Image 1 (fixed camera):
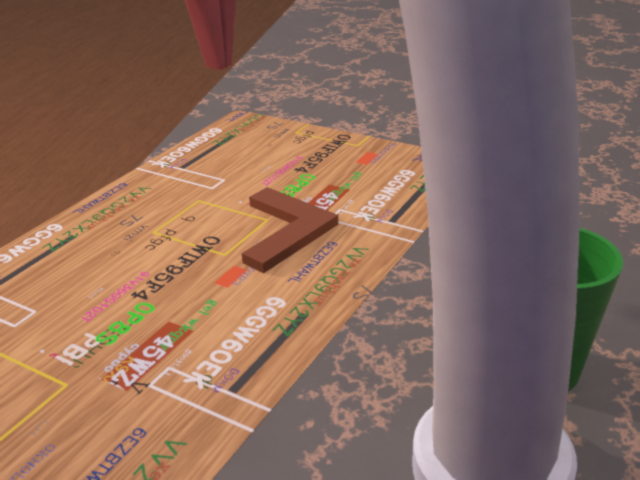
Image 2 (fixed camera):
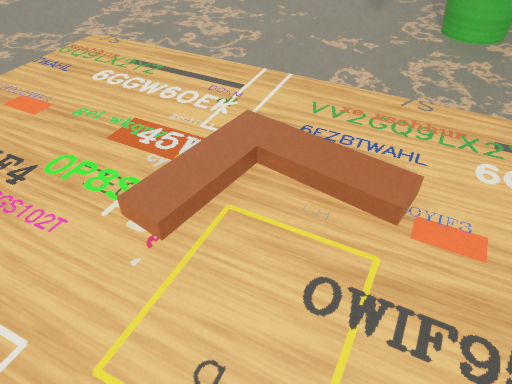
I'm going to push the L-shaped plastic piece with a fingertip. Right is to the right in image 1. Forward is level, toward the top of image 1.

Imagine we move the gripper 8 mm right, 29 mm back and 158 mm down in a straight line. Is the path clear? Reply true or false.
false
